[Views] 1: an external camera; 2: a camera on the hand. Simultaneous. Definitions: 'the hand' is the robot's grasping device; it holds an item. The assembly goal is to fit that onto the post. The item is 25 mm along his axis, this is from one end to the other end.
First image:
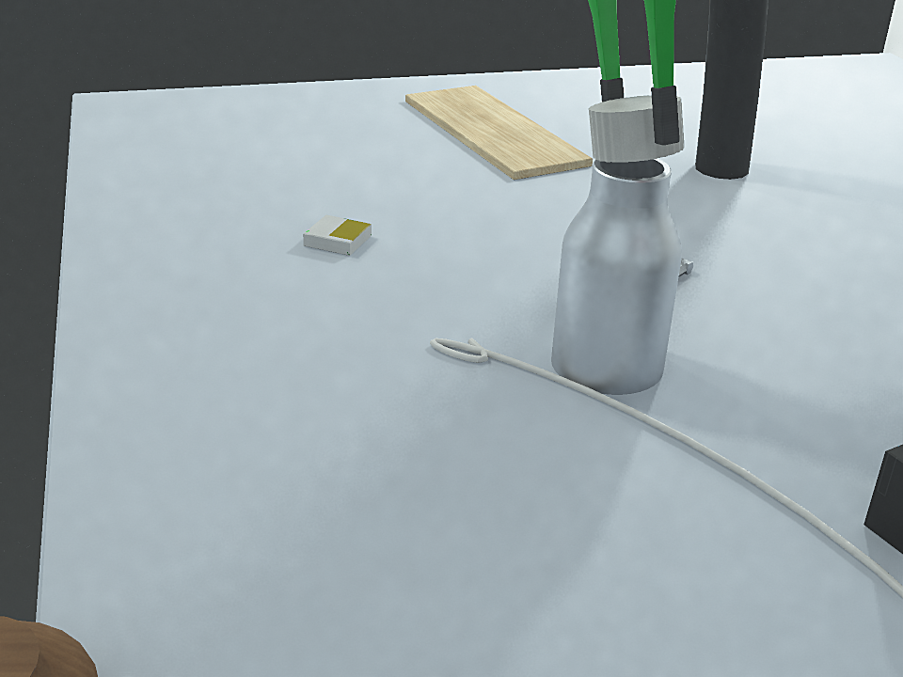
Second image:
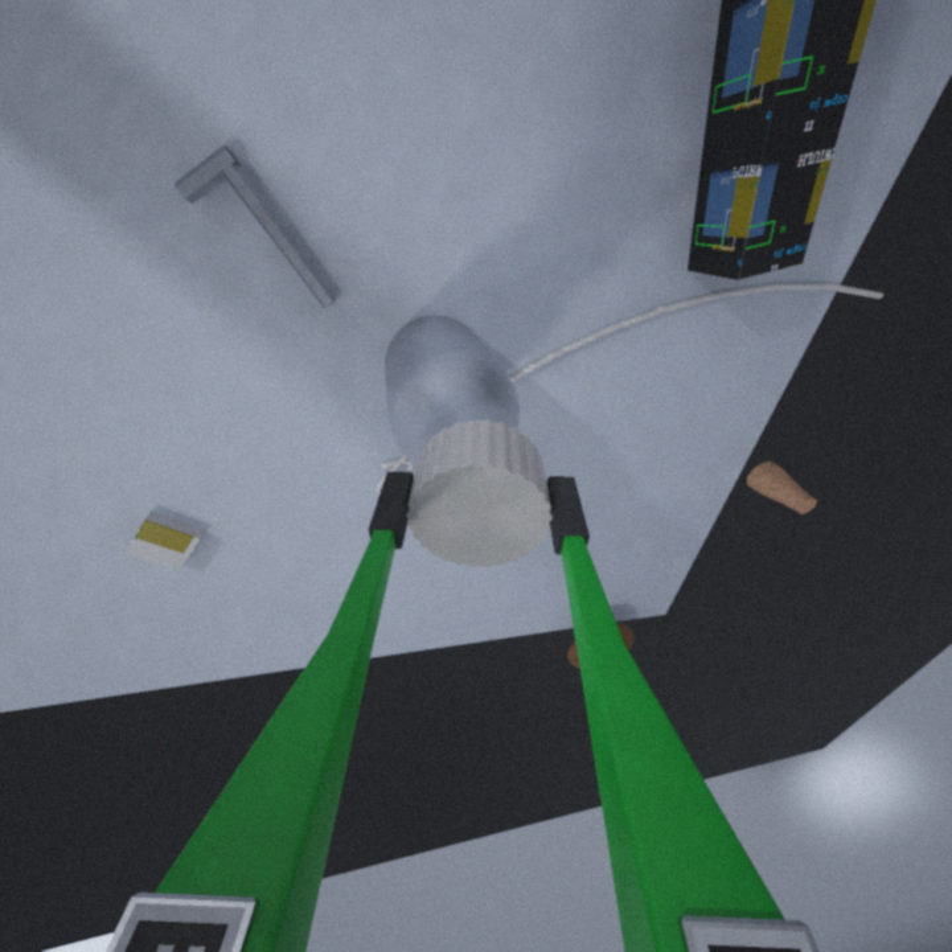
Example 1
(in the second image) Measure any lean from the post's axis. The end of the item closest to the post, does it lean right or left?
It leans right.

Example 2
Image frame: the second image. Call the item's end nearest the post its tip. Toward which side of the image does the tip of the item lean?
Right

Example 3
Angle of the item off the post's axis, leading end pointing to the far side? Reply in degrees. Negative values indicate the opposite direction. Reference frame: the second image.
-1
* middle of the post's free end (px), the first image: (632, 165)
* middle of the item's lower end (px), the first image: (638, 151)
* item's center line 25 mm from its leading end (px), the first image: (634, 103)
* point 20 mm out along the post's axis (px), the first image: (636, 129)
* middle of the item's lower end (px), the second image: (480, 473)
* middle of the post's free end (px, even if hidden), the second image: (475, 468)
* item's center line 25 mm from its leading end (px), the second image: (479, 521)
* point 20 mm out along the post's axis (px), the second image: (487, 498)
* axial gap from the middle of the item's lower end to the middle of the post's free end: 7.6 mm
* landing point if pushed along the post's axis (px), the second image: (476, 463)
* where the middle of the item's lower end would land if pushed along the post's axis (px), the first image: (636, 165)

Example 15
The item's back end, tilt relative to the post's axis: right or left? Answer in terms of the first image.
left

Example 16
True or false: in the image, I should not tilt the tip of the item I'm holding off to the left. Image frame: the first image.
False

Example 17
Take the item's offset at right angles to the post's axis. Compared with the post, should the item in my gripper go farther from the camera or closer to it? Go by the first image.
It should go closer to the camera.

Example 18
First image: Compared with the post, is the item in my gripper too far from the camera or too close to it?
It's too far from the camera.
